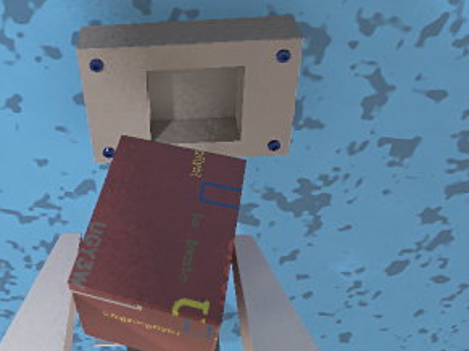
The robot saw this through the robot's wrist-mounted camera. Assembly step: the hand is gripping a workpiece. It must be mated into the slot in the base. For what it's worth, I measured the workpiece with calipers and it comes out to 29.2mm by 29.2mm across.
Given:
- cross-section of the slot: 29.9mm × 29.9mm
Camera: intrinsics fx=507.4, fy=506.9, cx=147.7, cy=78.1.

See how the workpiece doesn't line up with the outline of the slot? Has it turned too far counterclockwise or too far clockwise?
clockwise
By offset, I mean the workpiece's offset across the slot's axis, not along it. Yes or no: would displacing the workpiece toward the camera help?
No
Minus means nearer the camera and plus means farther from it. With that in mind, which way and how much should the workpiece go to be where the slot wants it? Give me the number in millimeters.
+6.8 mm
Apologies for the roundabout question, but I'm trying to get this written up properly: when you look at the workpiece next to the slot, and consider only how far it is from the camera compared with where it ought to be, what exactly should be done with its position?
Move it farther from the camera
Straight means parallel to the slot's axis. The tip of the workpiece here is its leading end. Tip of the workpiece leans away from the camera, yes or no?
No
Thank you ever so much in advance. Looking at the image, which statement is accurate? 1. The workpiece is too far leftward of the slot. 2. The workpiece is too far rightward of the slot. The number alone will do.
1
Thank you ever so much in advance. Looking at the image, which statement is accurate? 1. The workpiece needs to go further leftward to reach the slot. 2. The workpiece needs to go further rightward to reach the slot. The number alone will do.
2
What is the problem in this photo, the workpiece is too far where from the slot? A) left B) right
A
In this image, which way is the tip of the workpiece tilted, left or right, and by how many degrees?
Right, 16 degrees
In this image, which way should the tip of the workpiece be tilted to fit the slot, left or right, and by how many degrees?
Left, 16 degrees
